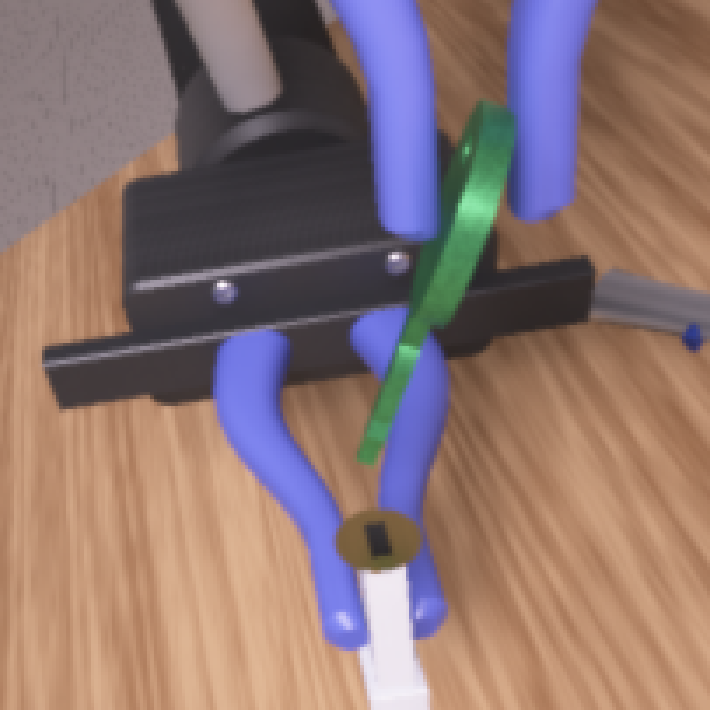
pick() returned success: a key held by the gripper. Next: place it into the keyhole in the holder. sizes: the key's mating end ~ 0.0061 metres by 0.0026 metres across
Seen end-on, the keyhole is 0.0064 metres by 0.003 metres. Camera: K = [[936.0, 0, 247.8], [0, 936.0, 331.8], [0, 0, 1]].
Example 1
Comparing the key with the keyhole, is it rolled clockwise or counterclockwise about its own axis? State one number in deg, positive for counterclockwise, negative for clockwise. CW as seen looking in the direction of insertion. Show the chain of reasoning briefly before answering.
Across its tip, its midline runs from x=356, y=457 to x=374, y=463
Matched to the keyhole, that would run from x=356, y=458 to x=374, y=461
So it's rolled about 16° clockwise
Answer: -16

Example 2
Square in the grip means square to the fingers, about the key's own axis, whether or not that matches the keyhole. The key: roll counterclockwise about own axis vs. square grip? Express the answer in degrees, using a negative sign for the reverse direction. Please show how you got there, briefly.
Across its tip, its midline runs from x=356, y=457 to x=374, y=463
Square in the fingers, that would run from x=356, y=458 to x=374, y=461
So it's rolled about 16° clockwise
Answer: -16

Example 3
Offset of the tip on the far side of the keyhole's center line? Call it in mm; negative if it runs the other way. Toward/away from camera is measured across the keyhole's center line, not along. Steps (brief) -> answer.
Tip at x=365, y=460, keyhole at x=377, y=539
Gap along the axis ≈ 9.7 mm
Pushed straight in, it lands at x=371, y=512
Its miss has a component of 27.7 px away from the camera
Scale that way ≈ 5.15 px/mm
Offset = 27.7 / 5.15 = 5.4 mm
Answer: +5.4

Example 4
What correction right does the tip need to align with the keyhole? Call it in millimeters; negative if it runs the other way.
+0.5

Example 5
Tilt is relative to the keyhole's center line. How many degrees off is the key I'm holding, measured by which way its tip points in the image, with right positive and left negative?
-22°

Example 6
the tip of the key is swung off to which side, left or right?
left
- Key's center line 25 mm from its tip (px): x=424, y=305
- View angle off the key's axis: 54 degrees
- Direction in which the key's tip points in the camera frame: [-0.23, 0.83, 0.51]
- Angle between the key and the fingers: 22 degrees
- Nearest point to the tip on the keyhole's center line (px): x=372, y=486
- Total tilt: 22 degrees
